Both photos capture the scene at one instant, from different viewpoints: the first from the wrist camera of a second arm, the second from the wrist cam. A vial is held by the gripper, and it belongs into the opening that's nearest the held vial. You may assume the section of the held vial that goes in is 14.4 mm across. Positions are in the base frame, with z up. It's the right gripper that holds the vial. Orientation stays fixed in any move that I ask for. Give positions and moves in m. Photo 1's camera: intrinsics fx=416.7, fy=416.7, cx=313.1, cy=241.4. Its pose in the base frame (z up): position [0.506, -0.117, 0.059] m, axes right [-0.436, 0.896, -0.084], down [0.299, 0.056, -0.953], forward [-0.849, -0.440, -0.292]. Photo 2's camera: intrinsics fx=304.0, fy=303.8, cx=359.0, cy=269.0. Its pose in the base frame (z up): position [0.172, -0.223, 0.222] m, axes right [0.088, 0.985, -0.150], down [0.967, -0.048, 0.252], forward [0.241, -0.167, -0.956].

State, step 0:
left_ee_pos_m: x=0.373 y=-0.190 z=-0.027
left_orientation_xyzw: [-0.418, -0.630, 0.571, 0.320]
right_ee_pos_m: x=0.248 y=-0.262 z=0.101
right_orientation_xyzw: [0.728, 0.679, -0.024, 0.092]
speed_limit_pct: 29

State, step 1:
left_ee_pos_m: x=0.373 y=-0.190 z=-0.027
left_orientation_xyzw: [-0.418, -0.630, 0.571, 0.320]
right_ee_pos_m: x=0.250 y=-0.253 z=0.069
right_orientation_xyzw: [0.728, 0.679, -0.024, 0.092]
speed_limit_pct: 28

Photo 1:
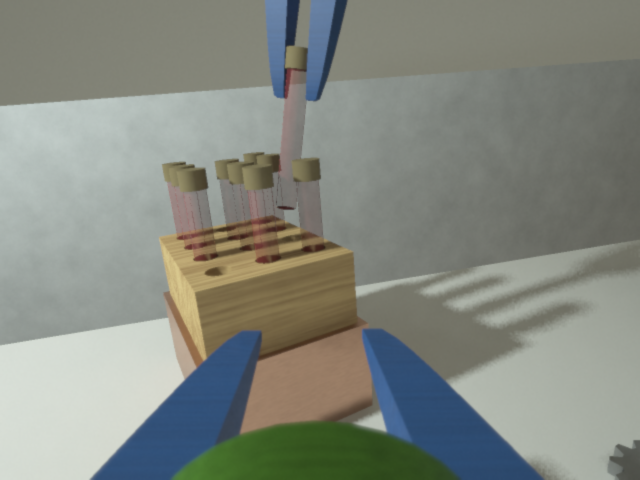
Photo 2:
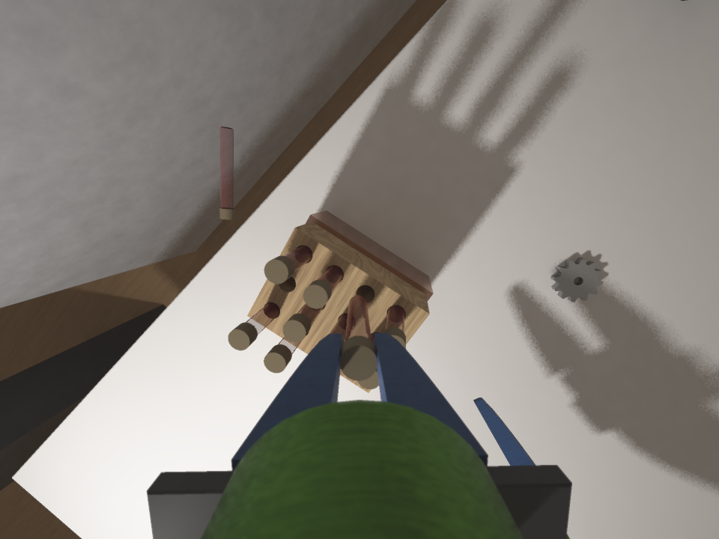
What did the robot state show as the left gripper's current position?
x=0.373 y=-0.190 z=-0.027

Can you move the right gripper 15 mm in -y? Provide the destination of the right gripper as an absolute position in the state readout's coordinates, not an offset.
x=0.250 y=-0.268 z=0.069
